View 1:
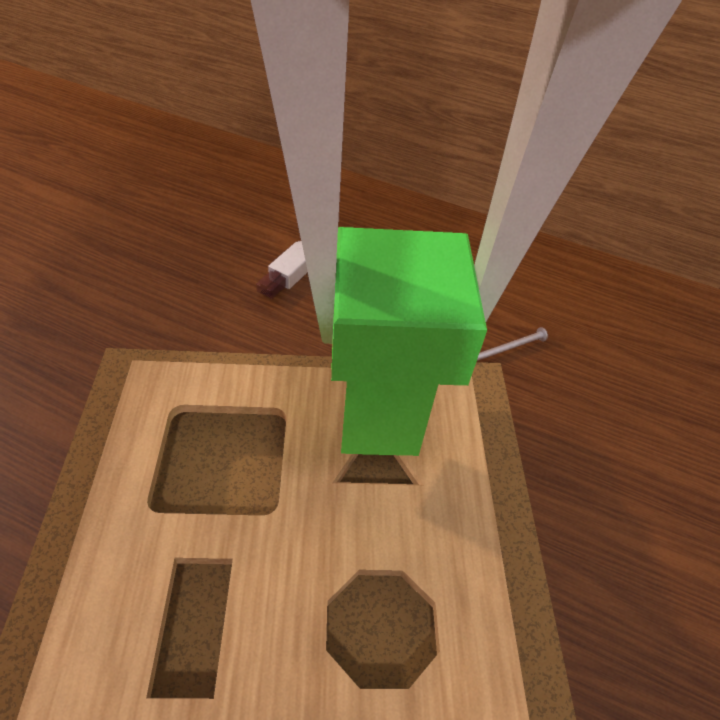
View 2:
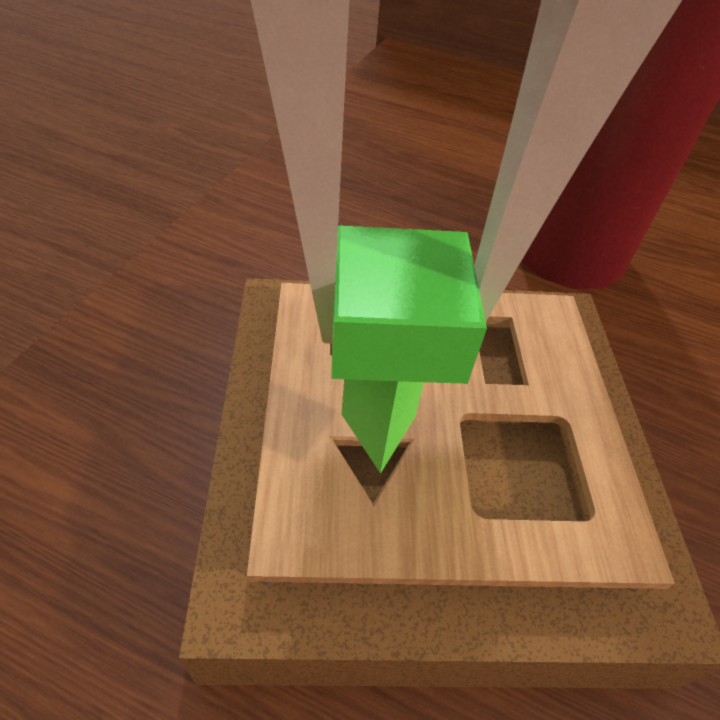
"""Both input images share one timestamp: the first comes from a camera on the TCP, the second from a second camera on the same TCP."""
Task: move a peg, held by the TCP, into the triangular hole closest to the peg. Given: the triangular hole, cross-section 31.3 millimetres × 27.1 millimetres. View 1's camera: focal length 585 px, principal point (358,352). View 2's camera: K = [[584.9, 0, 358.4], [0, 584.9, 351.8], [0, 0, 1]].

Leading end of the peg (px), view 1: (379,435)
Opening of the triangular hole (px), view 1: (377,461)
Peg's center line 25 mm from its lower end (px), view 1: (386,394)
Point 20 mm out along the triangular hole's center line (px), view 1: (382,432)
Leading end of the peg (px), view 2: (379,434)
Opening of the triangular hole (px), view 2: (372,459)
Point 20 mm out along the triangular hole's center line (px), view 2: (376,431)
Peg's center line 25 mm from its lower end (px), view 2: (386,393)
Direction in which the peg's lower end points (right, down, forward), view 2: [-0.07, 0.65, 0.76]
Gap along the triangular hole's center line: 18.2 mm
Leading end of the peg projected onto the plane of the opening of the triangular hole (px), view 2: (374,459)
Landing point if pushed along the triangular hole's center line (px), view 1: (374,461)

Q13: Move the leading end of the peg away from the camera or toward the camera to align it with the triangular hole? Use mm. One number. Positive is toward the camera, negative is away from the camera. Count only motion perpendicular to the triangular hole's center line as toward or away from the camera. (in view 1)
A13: -0.2

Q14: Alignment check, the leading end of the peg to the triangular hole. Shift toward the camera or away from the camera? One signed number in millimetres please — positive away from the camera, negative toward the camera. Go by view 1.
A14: 0.2

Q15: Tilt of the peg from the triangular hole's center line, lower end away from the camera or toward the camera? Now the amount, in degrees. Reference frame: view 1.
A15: 0 degrees

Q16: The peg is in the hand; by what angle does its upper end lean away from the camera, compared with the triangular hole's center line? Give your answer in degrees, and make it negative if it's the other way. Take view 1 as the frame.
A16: 0

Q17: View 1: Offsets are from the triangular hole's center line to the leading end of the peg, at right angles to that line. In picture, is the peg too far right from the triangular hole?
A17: No

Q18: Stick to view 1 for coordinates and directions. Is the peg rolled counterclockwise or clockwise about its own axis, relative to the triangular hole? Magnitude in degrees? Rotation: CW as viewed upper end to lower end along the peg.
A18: 0 degrees
